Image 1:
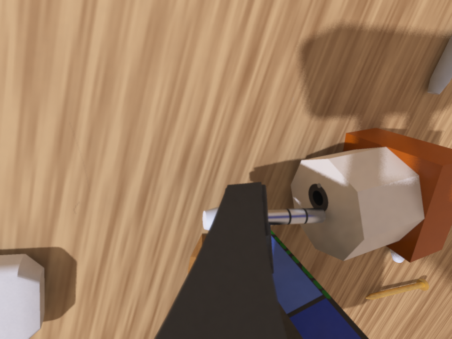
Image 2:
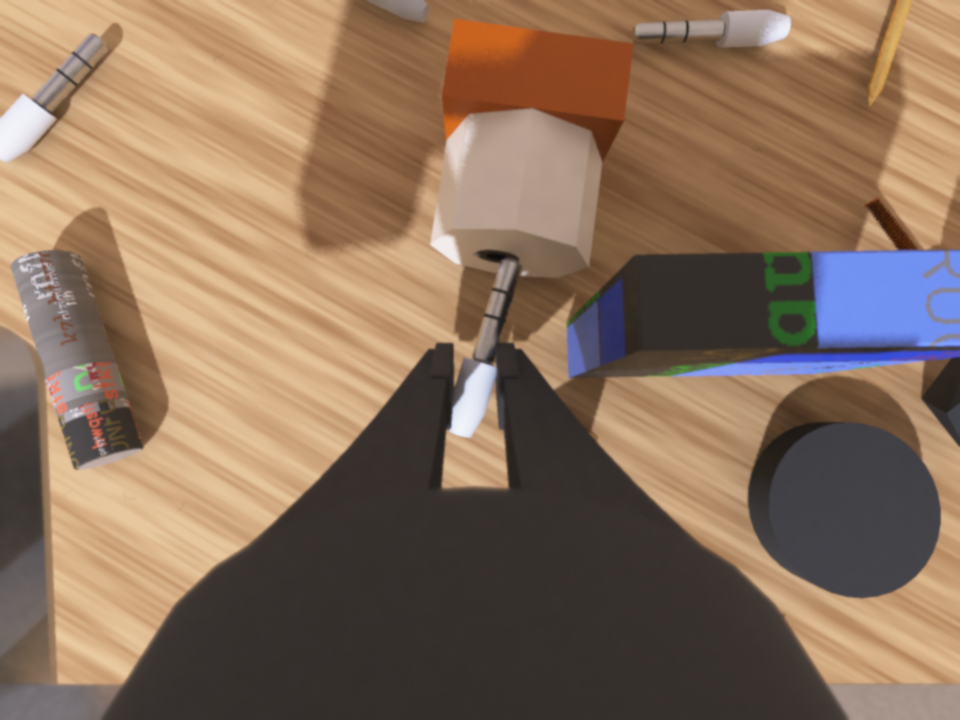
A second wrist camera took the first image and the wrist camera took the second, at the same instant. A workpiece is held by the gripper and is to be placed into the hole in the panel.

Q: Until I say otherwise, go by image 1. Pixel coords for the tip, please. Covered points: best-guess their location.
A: [322, 215]
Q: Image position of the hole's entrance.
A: [317, 198]
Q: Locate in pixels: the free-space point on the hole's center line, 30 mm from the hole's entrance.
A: [257, 213]
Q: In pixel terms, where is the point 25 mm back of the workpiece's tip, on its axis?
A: [268, 217]
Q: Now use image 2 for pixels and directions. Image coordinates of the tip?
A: [512, 260]
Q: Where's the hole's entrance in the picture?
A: [497, 256]
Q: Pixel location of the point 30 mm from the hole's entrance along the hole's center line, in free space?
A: [482, 357]
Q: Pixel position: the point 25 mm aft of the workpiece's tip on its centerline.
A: [486, 345]
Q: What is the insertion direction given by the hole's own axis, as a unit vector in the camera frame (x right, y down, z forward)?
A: [0.14, -0.98, 0.10]
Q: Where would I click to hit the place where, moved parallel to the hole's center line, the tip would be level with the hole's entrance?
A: [513, 252]
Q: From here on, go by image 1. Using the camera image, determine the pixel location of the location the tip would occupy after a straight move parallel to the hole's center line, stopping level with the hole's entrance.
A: [326, 213]
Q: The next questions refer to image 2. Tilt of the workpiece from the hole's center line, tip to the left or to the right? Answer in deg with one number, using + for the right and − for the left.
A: 9
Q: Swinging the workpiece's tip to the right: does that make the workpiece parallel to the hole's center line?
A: No
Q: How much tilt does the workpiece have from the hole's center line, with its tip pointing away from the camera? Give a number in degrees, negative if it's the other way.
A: -7
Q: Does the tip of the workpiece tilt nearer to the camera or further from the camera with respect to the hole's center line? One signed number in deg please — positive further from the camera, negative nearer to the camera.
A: -7
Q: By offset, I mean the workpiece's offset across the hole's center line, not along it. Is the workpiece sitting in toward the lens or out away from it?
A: in
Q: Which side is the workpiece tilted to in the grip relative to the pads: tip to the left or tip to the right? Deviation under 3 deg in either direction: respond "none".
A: Right
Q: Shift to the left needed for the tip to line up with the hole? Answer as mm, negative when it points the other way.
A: 4.5
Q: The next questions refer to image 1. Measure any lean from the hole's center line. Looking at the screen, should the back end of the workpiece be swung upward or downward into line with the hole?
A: downward
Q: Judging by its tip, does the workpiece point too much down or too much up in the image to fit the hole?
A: down
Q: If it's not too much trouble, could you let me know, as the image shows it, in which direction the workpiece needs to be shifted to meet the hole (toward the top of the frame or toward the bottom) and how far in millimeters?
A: Toward the top of the frame, 7.5 mm
